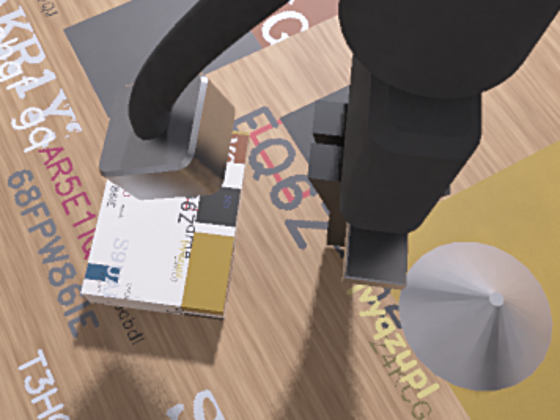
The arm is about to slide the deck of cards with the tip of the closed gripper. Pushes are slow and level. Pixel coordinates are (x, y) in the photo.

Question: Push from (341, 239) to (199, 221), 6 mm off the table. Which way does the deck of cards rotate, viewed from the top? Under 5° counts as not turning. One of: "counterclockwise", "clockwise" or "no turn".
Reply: no turn
